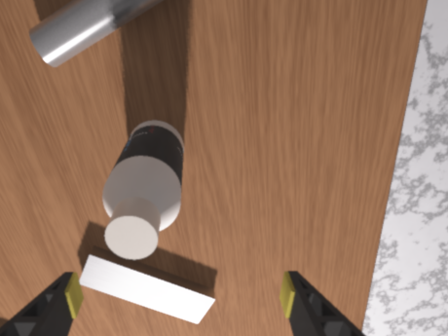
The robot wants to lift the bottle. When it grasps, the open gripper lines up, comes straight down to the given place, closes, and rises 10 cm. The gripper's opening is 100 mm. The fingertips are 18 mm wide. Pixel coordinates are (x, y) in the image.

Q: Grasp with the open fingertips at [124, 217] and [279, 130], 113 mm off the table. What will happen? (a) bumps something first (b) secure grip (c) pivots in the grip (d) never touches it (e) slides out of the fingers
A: a
